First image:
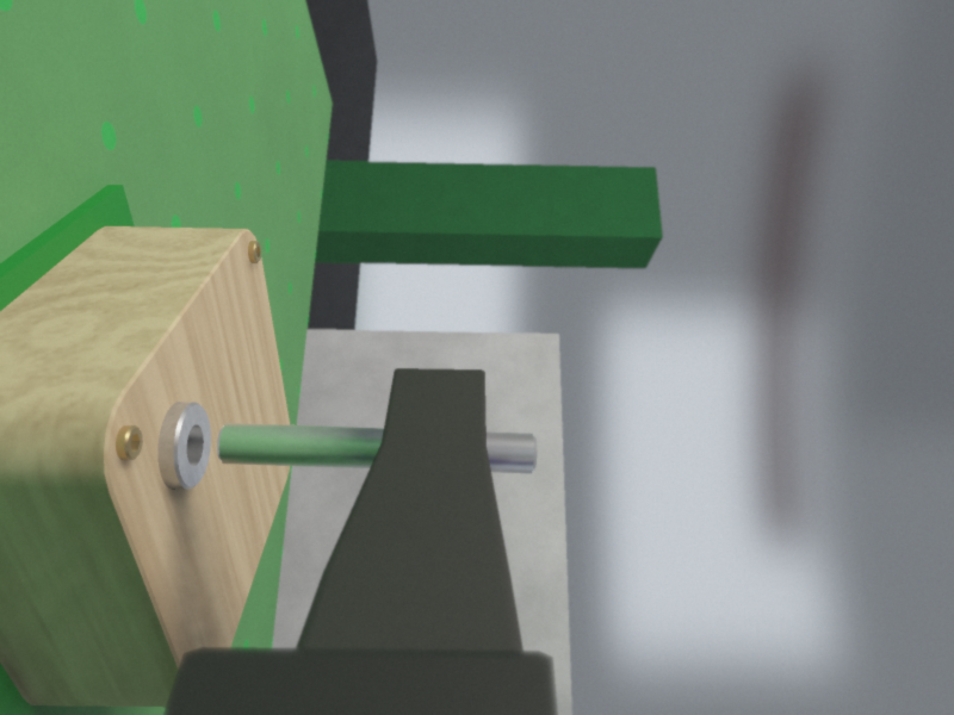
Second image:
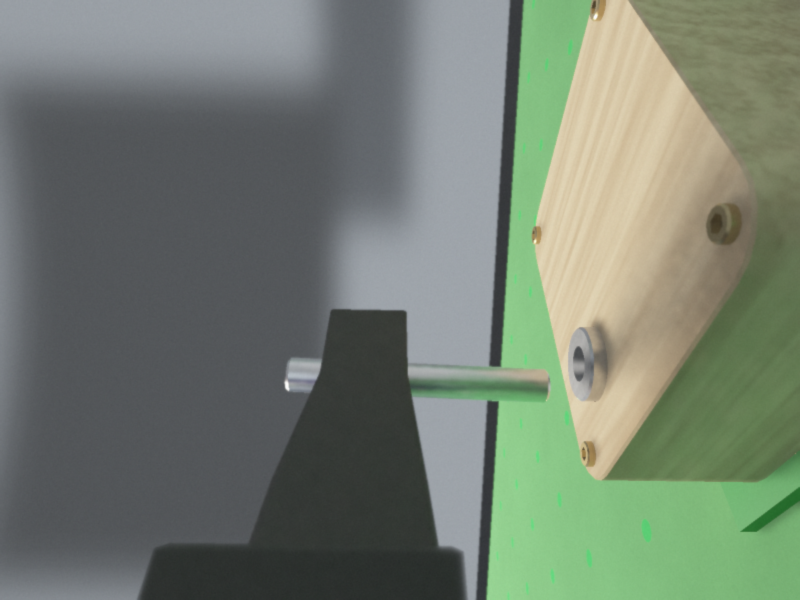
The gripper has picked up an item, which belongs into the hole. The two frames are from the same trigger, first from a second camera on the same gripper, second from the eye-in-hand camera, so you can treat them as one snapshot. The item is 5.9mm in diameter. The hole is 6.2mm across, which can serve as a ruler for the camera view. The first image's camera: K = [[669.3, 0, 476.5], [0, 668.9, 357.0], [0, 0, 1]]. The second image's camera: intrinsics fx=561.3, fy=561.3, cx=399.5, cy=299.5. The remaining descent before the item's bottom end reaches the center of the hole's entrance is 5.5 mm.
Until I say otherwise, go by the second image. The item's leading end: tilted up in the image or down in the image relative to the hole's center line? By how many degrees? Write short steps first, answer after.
Leading end at (546, 386)
30 mm back along its center line: (375, 378)
If it were straight, that would be at (374, 383)
The difference has a component of 5.4 px up in the image
At about 5.8 px/mm, that's 5.4 / 5.8 = 0.9 mm
Its rear end leans asin(0.9 / 30) = 2° that way, so its leading end points down in the image
Final answer: 2° down
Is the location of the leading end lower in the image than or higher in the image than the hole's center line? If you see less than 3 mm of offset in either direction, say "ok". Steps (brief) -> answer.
Leading end at (546, 386), hole at (578, 363)
Gap along the axis ≈ 5.5 mm
Pushed straight in, it lands at (577, 386)
Its miss has a component of 22.9 px down in the image
Scale that way ≈ 5.77 px/mm
Offset = 22.9 / 5.77 = 4.0 mm
Final answer: lower
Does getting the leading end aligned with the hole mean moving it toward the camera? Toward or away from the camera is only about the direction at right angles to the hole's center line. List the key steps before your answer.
The second image: leading end at (546, 386), hole at (578, 363)
The first image: leading end at (222, 443), hole at (195, 445)
Let g be the gap along the axis, d the offset away from the second image's camera, and s the offset downward in the second image
s ≈ 4.0 mm
In the second image it looks 5.5 mm out along the axis: 0.95 g + 0.32 d - 0.01 s = 5.5
In the first image it looks -0.4 mm across the axis (down is positive): -0.99 d + 0.12 s = -0.4
Solving: g = 5.5 mm, d = 0.9 mm
Final answer: yes
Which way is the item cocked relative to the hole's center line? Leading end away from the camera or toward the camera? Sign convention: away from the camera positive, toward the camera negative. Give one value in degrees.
1
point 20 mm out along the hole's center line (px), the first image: (329, 447)
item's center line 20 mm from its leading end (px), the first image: (362, 447)
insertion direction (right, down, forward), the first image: [-1.00, -0.02, -0.01]
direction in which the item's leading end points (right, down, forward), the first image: [-1.00, -0.04, -0.04]
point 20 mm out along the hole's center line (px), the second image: (464, 362)
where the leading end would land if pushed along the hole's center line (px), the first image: (184, 442)
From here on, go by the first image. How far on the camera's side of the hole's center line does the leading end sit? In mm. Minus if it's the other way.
4.0
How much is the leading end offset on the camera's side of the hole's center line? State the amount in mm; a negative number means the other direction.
4.0
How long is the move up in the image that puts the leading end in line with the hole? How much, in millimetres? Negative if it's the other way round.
-0.4
